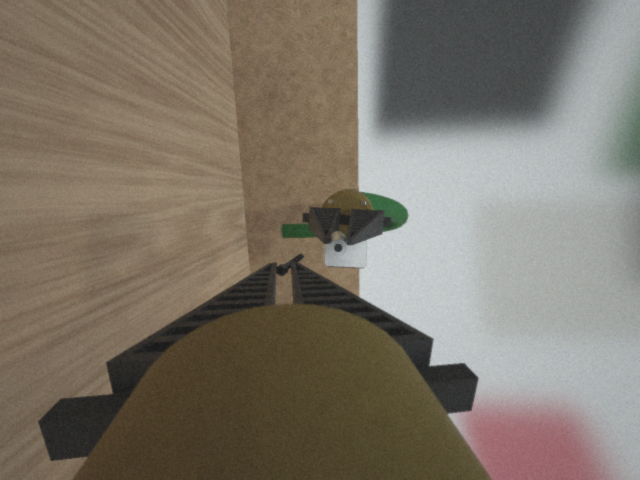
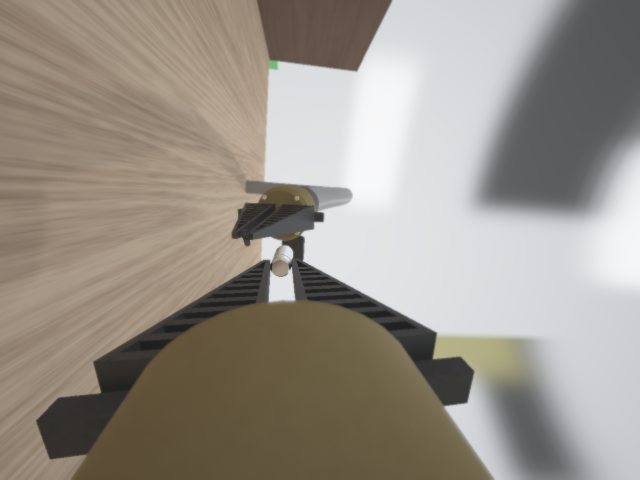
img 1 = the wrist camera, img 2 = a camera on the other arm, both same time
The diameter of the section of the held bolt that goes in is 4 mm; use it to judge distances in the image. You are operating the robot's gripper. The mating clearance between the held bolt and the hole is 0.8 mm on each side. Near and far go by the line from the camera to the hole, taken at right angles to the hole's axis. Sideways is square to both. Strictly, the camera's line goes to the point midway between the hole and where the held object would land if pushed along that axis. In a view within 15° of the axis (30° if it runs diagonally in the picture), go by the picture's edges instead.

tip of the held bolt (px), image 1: [301, 256]
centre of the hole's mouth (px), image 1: [338, 247]
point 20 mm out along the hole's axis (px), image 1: [338, 258]
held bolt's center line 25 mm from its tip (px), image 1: [282, 269]
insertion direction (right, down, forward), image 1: [0.06, -0.25, 0.97]
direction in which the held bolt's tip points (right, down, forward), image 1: [0.35, -0.23, 0.91]
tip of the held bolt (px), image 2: [247, 243]
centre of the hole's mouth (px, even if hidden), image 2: [284, 253]
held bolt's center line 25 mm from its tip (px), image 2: [244, 234]
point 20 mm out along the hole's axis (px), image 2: [286, 244]
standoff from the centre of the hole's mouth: 3.0 mm
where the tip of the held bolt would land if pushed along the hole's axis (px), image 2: [246, 245]
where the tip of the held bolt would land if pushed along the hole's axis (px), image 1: [301, 255]
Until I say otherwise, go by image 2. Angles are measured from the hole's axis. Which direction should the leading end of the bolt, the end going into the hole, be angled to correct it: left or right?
left
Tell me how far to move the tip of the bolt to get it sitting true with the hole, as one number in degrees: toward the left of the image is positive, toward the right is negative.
15°
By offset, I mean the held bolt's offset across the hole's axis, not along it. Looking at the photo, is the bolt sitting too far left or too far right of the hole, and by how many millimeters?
Too far left, 23.1 mm
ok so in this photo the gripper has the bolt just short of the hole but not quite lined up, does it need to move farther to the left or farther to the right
farther to the right
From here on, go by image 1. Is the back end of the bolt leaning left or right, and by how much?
Left, 17°
